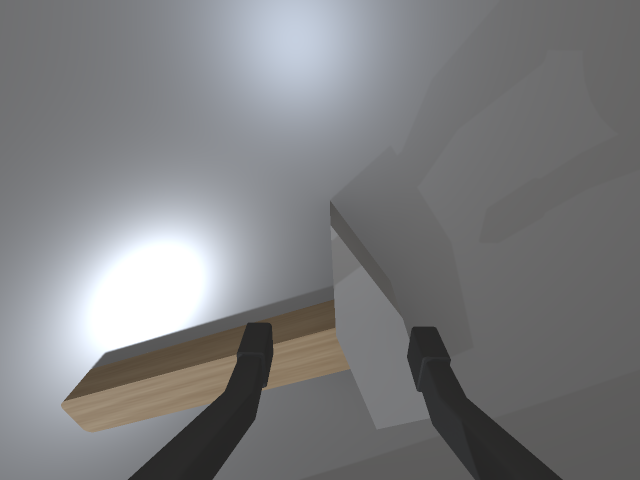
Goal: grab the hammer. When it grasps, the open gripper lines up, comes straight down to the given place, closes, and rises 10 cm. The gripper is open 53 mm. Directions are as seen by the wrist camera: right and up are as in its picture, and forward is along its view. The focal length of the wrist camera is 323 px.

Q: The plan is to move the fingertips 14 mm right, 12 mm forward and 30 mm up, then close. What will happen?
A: It swings in the fingers, since they grip too far from its center of mass.

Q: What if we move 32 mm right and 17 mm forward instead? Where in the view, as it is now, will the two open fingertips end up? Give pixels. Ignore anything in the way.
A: (349, 327) and (469, 329)

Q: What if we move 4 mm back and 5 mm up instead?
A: (271, 329) and (411, 332)
